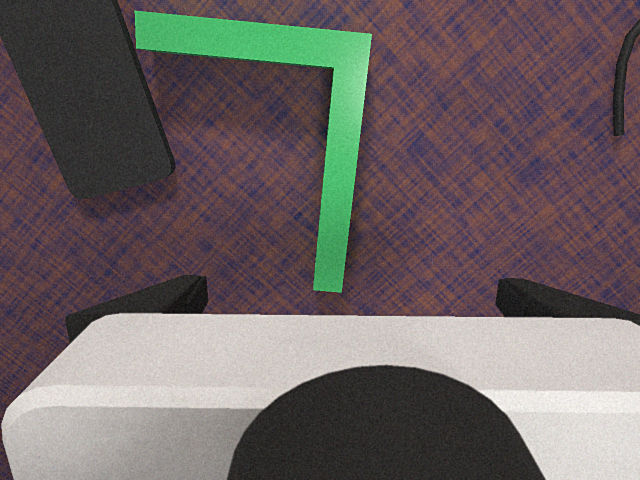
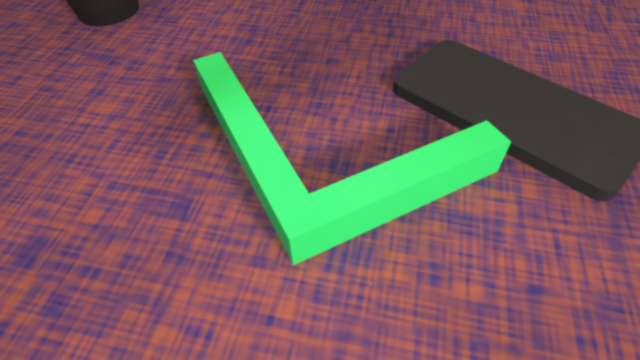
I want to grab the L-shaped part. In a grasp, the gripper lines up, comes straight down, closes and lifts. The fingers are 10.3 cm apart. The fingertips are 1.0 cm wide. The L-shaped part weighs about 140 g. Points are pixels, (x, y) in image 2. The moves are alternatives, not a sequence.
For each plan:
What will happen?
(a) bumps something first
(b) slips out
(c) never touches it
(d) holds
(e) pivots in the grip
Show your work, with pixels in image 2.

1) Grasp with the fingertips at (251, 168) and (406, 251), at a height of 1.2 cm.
Way in: a finger hits the L-shaped part at (244, 155).
Answer: a

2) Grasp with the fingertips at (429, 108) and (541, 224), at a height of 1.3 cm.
Way in: clear.
The fingers overlap it by 1.3 cm from their tips.
Width at the pads: 1.9 cm
Once gripped, the pads press on it head-on.
Weight: about 140 g
Center of mass: (313, 157), 9.7 cm horizontally from the middle of where it's gripped
The pads can hold that.
Answer: d

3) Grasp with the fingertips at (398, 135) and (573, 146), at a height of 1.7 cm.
Way in: clear.
The fingers overlap it by 0.9 cm from their tips.
They meet a corner or a slope.
That's too steep for friction to hold.
Answer: b

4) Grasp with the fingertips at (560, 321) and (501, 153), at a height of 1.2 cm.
Way in: a finger hits the L-shaped part at (503, 135).
Answer: a

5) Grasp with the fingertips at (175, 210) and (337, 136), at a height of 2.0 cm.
Way in: clear.
The fingers overlap it by 0.6 cm from their tips.
Width at the pads: 2.1 cm
Once gripped, the pads press on it head-on.
Weight: about 140 g
Center of mass: (313, 157), 2.8 cm horizontally from the middle of where it's gripped
The pads can hold that.
Answer: d

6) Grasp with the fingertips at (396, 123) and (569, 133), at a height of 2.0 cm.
Way in: clear.
The fingers overlap it by 0.6 cm from their tips.
They meet a corner or a slope.
That's too steep for friction to hold.
Answer: b
